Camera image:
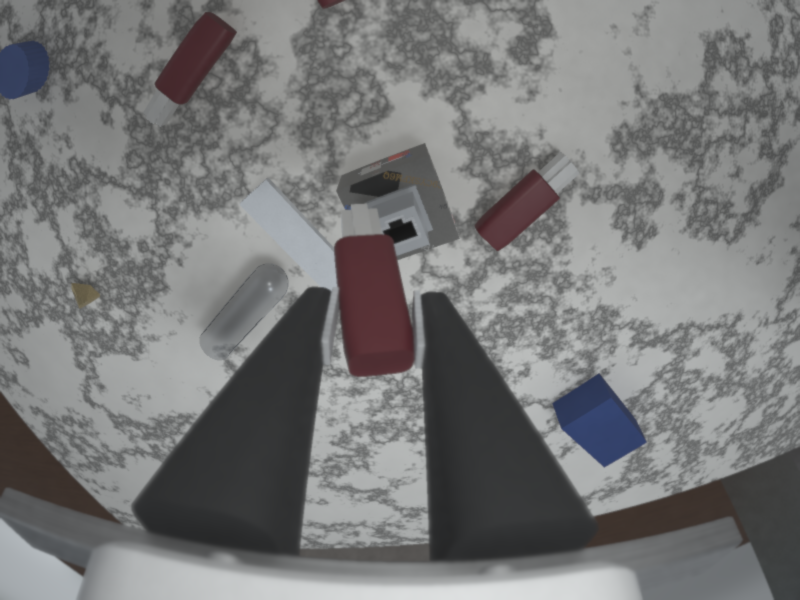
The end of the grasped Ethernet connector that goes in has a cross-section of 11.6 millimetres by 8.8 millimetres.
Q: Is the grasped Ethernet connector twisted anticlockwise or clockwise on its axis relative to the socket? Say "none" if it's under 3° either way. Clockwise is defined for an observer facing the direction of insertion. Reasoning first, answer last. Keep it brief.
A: Across its tip, its midline runs from [340, 217] to [376, 215]
Matched to the socket, that would run from [342, 223] to [375, 210]
So it's rolled about 25° clockwise
=> clockwise
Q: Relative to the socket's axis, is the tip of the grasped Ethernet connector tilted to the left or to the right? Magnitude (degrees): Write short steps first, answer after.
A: Tip at [358, 216]
50 mm back along its center line: [379, 348]
If it were straight, that would be at [343, 303]
The difference has a component of 36.5 px to the right
At about 4.19 px/mm, that's 36.5 / 4.19 = 8.7 mm
Its rear end leans asin(8.7 / 50) = 10° that way, so its tip points to the left
=> 10° left
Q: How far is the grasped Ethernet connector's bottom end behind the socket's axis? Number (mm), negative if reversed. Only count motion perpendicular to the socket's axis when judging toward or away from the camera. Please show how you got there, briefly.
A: Tip at [358, 216], socket at [400, 233]
Gap along the axis ≈ 22.4 mm
Pushed straight in, it lands at [363, 193]
Its miss has a component of 37.8 px toward the viewer
Scale that way ≈ 2.43 px/mm
Offset = 37.8 / 2.43 = 15.6 mm
=> -15.6
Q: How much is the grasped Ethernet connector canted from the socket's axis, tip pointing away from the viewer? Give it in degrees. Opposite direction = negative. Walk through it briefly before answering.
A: Tip at [358, 216]
50 mm back along its center line: [379, 348]
If it were straight, that would be at [343, 303]
The difference has a component of 50.3 px away from the viewer
At about 3.32 px/mm, that's 50.3 / 3.32 = 15.2 mm
Its rear end leans asin(15.2 / 50) = 18° that way, so its tip points toward the viewer
=> -18
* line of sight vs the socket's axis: 25°
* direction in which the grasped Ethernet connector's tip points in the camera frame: [-0.16, -0.78, 0.60]
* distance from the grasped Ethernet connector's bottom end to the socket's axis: 21.6 mm
